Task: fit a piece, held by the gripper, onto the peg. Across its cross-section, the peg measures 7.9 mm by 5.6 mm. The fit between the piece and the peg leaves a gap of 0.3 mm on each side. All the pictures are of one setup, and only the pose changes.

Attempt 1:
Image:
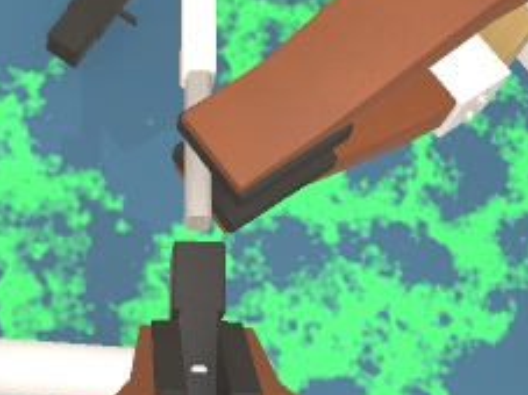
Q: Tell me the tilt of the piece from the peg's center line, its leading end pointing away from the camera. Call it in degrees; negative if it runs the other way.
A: 0

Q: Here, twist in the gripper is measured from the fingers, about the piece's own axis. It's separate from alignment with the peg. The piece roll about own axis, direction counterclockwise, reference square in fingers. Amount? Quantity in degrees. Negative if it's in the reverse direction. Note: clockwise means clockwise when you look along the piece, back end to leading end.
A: 0

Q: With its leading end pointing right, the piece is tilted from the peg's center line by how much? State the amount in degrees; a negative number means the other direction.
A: 1

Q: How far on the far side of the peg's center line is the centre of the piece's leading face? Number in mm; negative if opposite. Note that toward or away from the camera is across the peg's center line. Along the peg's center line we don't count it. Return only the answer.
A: -4.8

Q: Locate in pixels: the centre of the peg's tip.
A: (197, 223)

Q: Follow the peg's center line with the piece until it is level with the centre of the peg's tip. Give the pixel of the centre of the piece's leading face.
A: (197, 214)

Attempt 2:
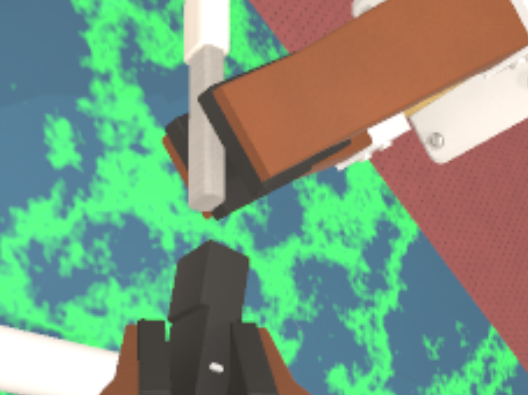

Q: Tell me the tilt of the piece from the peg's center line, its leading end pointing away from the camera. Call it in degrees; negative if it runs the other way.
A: 6

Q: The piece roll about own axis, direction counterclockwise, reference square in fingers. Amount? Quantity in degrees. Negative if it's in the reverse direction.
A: -28

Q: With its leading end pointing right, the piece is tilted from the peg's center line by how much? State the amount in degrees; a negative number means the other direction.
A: 8

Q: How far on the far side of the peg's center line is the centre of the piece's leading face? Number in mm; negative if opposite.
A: 6.6

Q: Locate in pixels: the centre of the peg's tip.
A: (206, 203)

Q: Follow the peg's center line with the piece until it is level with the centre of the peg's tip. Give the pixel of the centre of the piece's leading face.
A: (213, 216)

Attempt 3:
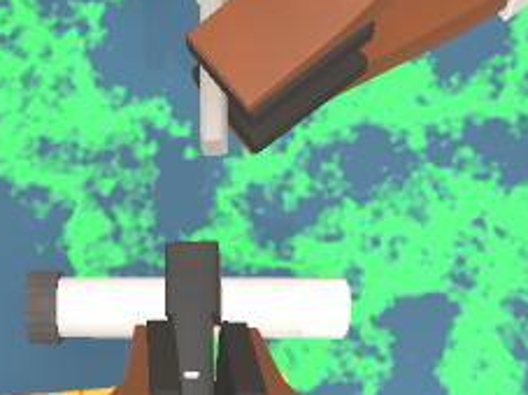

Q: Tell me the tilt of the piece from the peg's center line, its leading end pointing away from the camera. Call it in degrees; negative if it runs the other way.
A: 0

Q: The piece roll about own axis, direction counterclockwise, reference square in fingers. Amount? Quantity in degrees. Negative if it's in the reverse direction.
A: 10

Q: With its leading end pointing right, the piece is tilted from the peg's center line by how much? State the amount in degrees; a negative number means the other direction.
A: 0

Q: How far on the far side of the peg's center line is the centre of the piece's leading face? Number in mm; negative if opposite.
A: 0.0

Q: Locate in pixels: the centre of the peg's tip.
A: (214, 147)

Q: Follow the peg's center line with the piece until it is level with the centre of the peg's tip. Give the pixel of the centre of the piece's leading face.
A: (193, 148)

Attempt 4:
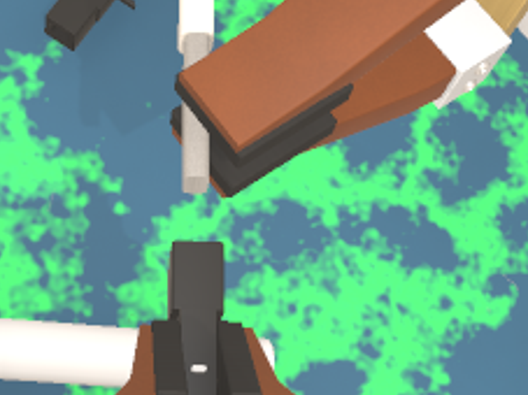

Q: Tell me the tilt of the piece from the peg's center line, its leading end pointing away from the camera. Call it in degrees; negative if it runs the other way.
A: 0

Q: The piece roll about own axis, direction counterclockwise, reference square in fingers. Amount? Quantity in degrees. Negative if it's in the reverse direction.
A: 0

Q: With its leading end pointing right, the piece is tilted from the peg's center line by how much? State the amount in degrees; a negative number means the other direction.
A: 0

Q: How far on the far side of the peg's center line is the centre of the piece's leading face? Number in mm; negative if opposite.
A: 0.0

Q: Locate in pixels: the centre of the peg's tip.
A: (195, 185)

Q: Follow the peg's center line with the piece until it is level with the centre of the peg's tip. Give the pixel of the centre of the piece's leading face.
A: (195, 185)

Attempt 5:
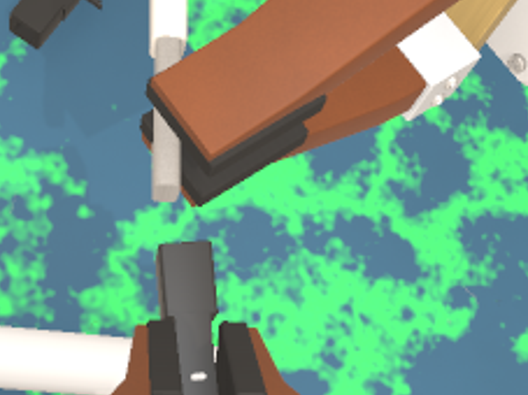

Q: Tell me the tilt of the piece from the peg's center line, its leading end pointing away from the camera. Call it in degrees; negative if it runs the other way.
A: -8

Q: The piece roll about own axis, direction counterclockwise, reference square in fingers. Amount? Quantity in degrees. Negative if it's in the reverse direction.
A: 0

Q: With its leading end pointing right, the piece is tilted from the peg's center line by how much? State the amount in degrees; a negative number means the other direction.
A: -6

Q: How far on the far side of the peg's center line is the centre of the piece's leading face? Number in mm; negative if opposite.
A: 0.5

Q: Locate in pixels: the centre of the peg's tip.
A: (165, 193)

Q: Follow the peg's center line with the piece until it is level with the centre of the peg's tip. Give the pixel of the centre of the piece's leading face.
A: (182, 194)
